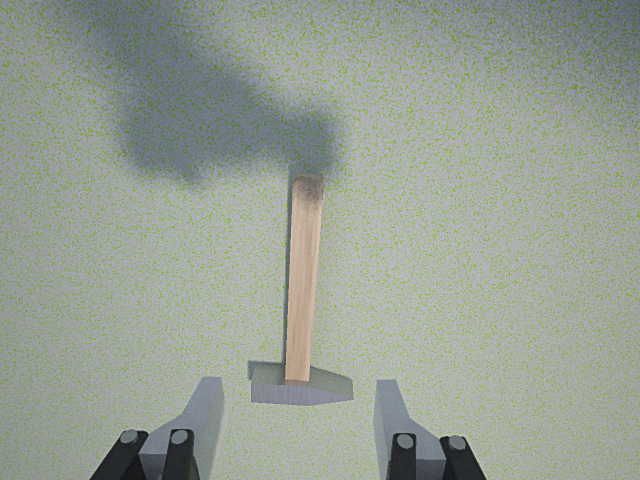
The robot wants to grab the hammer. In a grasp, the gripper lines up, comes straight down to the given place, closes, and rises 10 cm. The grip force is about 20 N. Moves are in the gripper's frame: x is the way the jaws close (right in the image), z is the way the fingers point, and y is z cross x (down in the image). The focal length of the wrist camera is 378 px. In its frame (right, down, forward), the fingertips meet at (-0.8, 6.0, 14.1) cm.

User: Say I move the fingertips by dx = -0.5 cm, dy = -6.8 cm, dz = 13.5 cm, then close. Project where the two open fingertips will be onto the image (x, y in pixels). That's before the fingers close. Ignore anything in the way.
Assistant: (258, 144) and (348, 144)

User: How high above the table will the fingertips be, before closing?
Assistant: 0.5 cm

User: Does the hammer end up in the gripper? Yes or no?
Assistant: No
